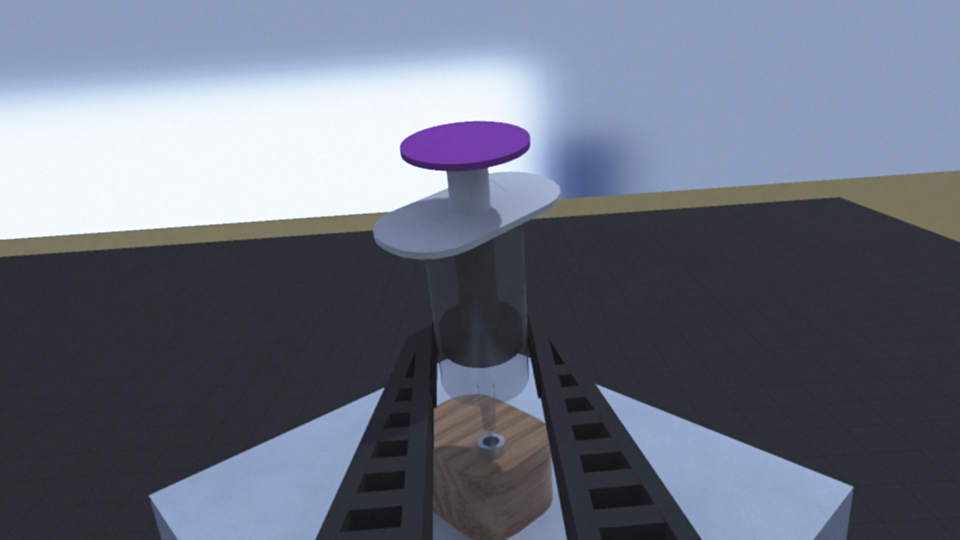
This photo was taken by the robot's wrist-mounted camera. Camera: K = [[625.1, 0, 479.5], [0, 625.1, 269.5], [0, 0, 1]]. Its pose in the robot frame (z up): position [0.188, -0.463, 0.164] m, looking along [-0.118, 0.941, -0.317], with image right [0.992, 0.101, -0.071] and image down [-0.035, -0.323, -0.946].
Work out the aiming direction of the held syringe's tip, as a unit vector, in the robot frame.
[-0.02, 0.20, -0.98]

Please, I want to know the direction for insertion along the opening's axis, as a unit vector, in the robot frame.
[0.00, 0.00, -1.00]

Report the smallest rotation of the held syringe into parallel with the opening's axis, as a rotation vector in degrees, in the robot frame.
[-11, -1, 0]

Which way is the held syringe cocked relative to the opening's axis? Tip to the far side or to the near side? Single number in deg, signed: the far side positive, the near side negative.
11

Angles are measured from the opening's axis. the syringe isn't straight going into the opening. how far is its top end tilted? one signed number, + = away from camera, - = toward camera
-11°

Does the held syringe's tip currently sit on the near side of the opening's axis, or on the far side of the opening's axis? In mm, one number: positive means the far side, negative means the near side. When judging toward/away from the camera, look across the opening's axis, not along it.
4.0

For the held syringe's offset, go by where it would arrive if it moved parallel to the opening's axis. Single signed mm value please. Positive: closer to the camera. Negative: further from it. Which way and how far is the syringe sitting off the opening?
-4.0
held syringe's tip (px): (489, 426)
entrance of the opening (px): (491, 441)
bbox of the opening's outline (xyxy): [482, 436, 499, 446]
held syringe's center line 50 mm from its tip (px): (475, 266)
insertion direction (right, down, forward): [0.07, 0.95, 0.32]
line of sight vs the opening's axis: 56°
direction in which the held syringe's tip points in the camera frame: [0.07, 0.86, 0.50]
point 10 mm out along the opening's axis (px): (488, 408)
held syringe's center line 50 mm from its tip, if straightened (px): (475, 249)
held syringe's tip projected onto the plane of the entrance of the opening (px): (489, 432)
